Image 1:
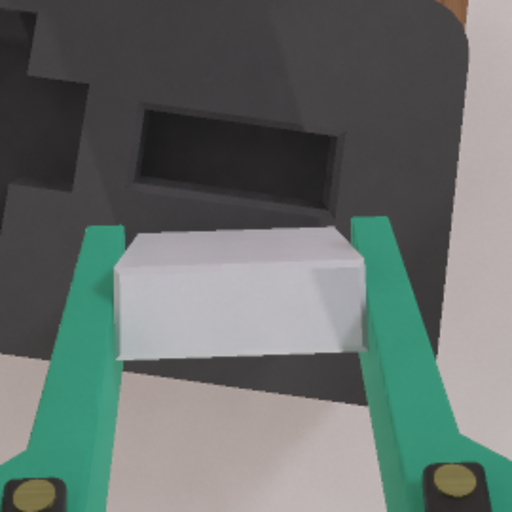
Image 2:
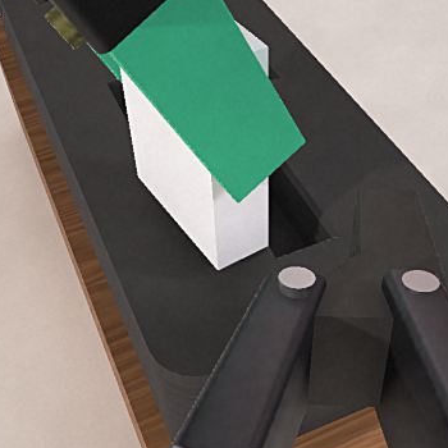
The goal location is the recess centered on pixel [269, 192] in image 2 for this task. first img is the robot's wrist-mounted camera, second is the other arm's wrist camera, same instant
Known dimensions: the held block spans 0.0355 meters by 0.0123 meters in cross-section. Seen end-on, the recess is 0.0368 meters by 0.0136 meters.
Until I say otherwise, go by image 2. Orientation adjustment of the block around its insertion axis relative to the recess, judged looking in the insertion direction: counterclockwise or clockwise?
clockwise
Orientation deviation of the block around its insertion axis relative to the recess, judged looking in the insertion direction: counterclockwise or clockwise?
counterclockwise
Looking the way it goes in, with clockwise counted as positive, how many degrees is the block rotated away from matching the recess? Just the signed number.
-9.7
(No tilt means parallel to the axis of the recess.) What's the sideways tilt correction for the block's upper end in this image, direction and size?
Left, 1.9°
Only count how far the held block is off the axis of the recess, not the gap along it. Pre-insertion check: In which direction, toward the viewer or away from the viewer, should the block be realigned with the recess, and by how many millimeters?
Away from the viewer, 8.6 mm
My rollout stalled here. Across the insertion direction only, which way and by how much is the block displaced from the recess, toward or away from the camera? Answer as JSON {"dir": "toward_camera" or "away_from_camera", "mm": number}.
{"dir": "toward_camera", "mm": 8.6}
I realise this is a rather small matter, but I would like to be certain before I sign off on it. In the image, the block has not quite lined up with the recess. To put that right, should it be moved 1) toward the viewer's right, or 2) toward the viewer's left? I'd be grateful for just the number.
1
